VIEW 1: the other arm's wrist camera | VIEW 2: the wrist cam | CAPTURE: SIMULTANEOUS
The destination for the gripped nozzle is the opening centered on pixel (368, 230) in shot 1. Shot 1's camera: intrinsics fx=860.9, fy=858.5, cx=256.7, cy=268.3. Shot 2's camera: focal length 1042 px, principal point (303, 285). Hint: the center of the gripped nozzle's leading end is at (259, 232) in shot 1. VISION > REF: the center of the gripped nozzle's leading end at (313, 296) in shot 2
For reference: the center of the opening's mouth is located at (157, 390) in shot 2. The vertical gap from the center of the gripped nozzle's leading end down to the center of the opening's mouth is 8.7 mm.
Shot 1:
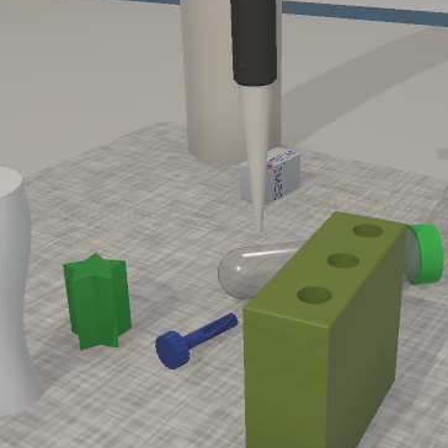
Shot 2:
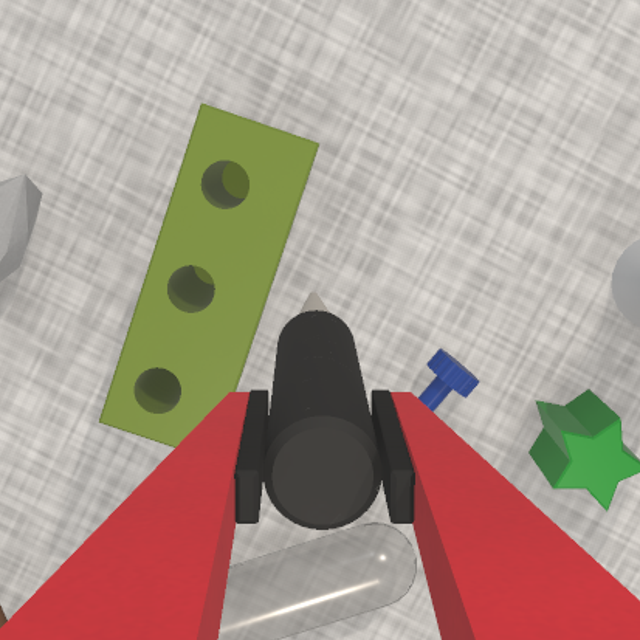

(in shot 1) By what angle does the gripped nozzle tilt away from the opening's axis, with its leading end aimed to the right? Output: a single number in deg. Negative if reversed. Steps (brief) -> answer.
Leading end at (259, 232)
50 mm back along its center line: (255, 75)
If it were straight, that would be at (257, 76)
The difference has a component of 2.7 px to the left
At about 3.44 px/mm, that's 2.7 / 3.44 = 0.8 mm
Its rear end leans asin(0.8 / 50) = 1° that way, so its leading end points to the right
=> 1
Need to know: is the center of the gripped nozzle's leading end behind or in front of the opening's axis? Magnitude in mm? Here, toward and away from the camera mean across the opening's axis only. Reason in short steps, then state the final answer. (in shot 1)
Shot 1: leading end at (259, 232), opening at (368, 230)
Shot 2: leading end at (313, 296), opening at (157, 390)
Let g be the gap along the axis, d the offset away from shot 1's camera, and s the offset to the right in shot 1
s ≈ -35.6 mm
In shot 1 it looks -2.1 mm out along the axis: 0.9 g + 0.43 d + 0.03 s = -2.1
In shot 2 it looks -34.2 mm out along the axis: 0.28 g + 0.77 d + 0.58 s = -34.2
Solving: g = 8.8 mm, d = -20.8 mm
=> in front, 20.8 mm
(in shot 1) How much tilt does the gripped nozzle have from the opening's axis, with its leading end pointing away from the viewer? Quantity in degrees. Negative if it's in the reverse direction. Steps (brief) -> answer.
Leading end at (259, 232)
50 mm back along its center line: (255, 75)
If it were straight, that would be at (257, 76)
The difference has a component of 1.6 px away from the viewer
At about 0.98 px/mm, that's 1.6 / 0.98 = 1.6 mm
Its rear end leans asin(1.6 / 50) = 2° that way, so its leading end points toward the viewer
=> -2
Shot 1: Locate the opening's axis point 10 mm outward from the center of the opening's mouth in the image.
(369, 203)
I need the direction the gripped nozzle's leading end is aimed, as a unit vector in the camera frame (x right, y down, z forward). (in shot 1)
[0.02, 0.90, 0.44]
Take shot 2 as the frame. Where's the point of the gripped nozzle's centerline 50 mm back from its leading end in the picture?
(316, 349)
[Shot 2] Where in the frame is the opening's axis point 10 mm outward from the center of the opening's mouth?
(150, 401)
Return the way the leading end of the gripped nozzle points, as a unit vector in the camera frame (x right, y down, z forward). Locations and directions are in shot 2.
[0.00, -0.16, 0.99]
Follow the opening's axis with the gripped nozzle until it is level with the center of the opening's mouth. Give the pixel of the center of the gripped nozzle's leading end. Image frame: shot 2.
(313, 290)
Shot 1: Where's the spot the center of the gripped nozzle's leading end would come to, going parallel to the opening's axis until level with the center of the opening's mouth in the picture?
(259, 256)
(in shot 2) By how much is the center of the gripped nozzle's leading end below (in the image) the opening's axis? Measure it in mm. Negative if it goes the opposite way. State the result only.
-22.5
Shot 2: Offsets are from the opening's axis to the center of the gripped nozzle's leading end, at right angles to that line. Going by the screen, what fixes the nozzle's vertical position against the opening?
Bring it lower
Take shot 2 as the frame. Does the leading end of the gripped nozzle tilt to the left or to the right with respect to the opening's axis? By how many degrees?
left, 1°
